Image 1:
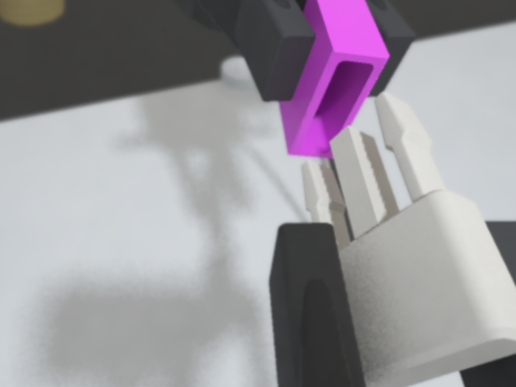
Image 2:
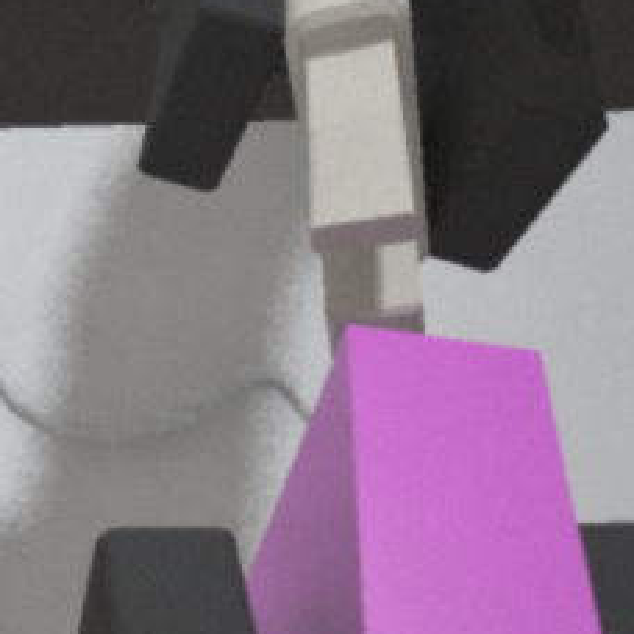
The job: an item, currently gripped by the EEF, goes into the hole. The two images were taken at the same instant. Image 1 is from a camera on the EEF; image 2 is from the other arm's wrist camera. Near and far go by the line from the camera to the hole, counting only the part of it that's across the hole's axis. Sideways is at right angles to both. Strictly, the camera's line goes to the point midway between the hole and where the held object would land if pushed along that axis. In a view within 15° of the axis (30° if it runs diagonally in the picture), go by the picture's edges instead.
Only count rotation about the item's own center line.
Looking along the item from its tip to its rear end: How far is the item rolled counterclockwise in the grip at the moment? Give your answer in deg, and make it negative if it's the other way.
31

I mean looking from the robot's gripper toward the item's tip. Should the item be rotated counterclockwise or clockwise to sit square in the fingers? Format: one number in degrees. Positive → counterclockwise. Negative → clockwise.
31

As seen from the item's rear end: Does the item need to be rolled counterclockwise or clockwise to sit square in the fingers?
Counterclockwise
